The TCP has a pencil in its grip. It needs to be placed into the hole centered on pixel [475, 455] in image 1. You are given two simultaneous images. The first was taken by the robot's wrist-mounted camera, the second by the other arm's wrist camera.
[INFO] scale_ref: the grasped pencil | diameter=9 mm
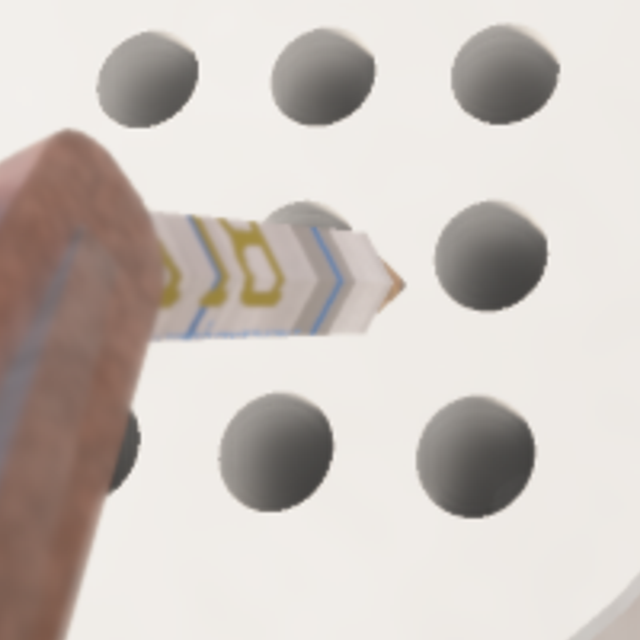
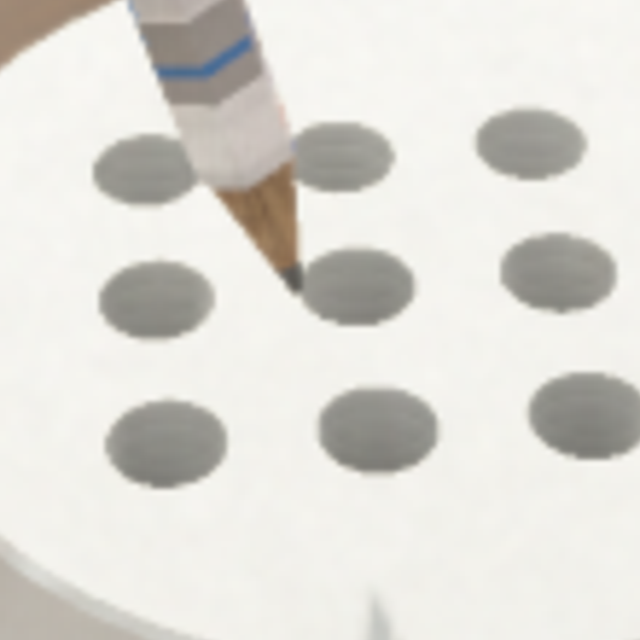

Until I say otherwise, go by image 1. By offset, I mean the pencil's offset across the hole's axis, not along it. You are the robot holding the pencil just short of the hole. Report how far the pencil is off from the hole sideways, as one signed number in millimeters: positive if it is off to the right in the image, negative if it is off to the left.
-4.3 mm

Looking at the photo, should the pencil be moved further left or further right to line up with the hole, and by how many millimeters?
Further right, 4.3 mm

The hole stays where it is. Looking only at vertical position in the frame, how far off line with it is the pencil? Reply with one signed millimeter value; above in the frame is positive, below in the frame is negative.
+12.0 mm

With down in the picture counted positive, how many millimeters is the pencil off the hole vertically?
-12.0 mm

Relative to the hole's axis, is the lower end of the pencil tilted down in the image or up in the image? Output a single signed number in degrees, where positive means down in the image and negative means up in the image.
-17

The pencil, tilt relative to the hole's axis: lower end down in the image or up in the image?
up

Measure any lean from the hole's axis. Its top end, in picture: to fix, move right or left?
right

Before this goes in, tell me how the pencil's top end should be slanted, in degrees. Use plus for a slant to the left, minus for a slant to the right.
-6°

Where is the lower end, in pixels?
(400, 285)

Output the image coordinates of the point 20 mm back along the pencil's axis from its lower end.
(310, 282)

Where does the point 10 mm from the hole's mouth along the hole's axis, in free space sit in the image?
(450, 428)

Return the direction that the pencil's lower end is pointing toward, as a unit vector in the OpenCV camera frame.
[0.28, 0.18, 0.94]

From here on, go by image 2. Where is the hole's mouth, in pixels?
(166, 443)

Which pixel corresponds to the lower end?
(297, 291)

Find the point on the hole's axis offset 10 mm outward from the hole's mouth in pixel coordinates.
(162, 358)

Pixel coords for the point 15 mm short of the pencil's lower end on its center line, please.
(242, 146)

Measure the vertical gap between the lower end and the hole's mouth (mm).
11.8

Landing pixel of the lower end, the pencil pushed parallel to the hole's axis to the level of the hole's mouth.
(296, 393)

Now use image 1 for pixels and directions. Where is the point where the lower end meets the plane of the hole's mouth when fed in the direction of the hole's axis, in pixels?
(431, 324)

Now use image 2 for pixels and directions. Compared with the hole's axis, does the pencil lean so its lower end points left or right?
right

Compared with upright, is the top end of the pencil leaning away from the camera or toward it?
away

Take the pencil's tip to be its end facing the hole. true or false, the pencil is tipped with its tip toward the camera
true
